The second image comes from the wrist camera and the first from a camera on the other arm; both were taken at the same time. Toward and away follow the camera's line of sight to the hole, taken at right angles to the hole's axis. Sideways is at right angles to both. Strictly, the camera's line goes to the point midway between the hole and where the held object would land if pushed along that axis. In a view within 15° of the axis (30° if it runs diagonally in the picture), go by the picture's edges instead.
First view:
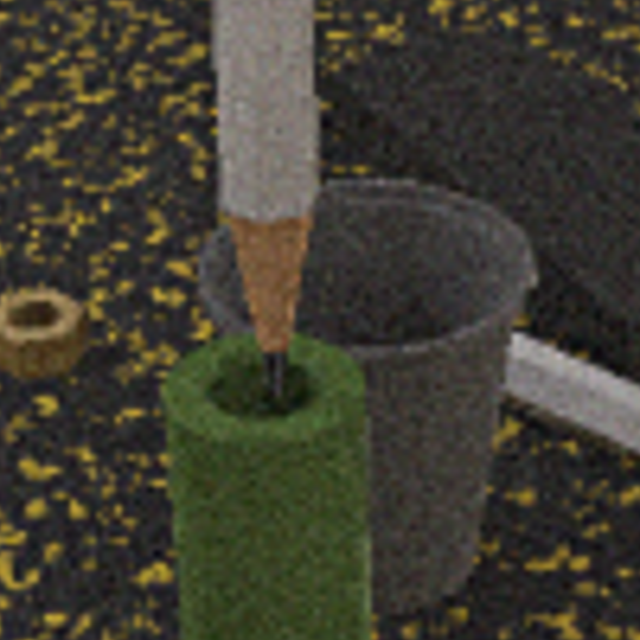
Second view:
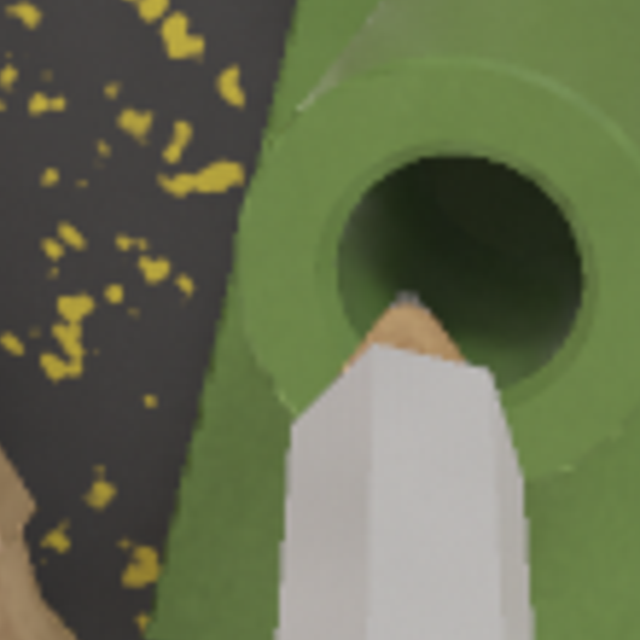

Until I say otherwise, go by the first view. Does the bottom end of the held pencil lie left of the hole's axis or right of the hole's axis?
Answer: right
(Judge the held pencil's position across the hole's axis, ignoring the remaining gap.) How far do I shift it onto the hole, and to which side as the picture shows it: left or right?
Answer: 1 mm to the left
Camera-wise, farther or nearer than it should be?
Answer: Nearer
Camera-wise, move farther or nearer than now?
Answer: Farther
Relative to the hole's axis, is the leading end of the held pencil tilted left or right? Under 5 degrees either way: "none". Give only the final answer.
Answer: none
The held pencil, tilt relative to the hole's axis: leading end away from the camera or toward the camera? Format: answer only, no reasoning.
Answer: toward
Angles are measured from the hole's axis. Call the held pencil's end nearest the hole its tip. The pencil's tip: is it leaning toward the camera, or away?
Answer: toward
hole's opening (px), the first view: [263, 383]
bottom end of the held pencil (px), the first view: [275, 393]
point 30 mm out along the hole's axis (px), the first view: [250, 121]
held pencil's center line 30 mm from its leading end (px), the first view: [266, 108]
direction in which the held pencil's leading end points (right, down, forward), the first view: [0.02, 0.91, 0.41]
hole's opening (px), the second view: [456, 280]
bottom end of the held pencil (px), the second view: [407, 302]
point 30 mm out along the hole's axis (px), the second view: [334, 491]
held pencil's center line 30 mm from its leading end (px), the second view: [407, 534]
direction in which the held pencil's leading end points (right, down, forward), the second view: [0.00, -0.35, 0.94]
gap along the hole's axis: 0 mm
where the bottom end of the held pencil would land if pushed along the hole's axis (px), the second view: [408, 301]
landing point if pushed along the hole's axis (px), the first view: [275, 395]
